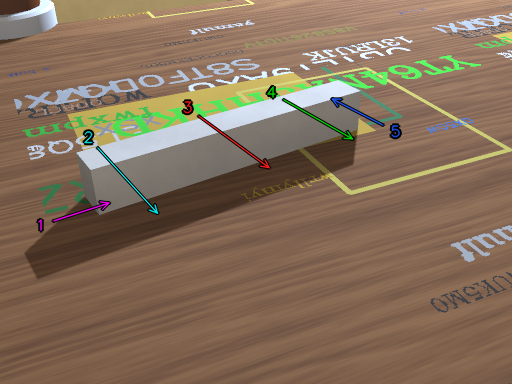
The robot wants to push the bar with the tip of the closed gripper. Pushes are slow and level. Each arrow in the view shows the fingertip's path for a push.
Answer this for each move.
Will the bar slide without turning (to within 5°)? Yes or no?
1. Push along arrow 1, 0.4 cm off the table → Yes
